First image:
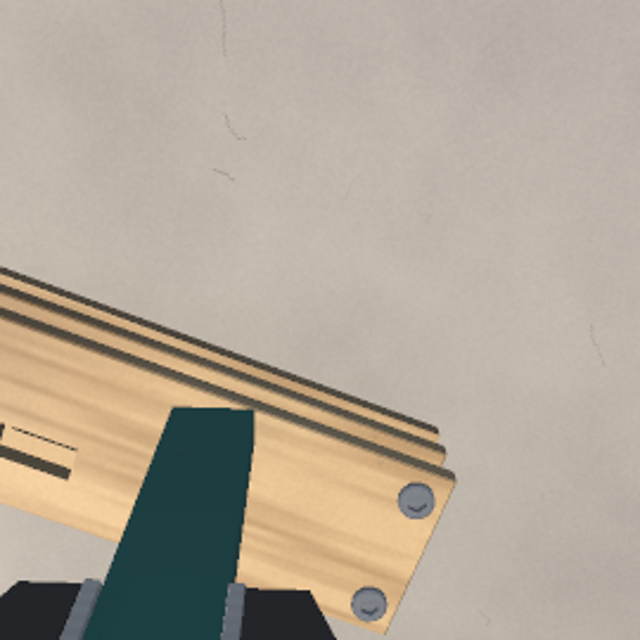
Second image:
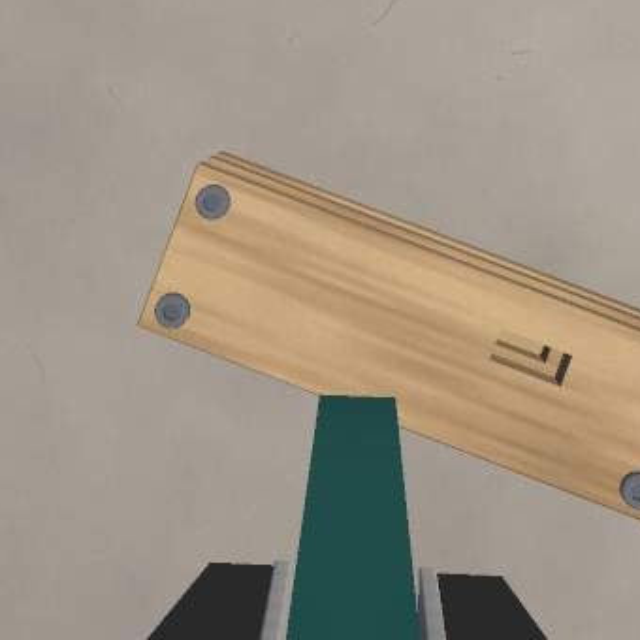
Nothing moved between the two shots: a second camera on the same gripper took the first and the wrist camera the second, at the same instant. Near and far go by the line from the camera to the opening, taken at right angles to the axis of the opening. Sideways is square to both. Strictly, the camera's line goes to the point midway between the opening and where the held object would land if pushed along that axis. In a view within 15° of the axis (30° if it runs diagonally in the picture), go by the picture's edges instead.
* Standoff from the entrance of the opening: 7.1 mm
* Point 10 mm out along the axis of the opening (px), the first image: (20, 471)
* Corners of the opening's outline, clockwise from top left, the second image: (501, 328), (572, 355), (560, 387), (489, 359)

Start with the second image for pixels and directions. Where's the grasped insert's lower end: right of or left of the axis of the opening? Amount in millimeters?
Left, 33.1 mm
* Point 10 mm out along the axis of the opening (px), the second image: (541, 375)
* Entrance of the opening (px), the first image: (34, 451)

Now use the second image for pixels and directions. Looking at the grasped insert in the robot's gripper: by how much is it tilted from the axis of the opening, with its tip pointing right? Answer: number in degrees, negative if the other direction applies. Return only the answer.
0

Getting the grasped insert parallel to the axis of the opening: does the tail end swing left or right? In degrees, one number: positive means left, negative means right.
0
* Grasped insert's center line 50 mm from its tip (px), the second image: (354, 554)
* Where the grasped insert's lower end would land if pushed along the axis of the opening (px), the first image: (217, 410)
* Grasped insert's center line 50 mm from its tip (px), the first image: (181, 548)
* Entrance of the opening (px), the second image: (530, 357)
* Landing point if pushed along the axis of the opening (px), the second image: (357, 397)
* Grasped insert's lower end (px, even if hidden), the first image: (214, 423)

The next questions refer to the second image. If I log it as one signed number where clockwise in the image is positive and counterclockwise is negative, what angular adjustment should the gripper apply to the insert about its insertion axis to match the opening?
19°

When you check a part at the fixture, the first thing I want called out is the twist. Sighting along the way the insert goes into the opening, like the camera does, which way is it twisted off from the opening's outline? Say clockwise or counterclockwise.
counterclockwise
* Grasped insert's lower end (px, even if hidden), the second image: (357, 410)

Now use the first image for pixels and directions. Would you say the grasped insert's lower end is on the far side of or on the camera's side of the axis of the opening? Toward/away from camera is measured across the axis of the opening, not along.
Camera's side

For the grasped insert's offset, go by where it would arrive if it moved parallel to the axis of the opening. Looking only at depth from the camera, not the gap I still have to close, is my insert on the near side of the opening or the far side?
It's on the near side.

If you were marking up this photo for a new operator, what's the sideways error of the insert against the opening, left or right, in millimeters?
Right, 24.9 mm

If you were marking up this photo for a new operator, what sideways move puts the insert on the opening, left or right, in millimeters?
Left, 24.9 mm

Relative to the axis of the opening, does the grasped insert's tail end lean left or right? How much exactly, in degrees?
0°
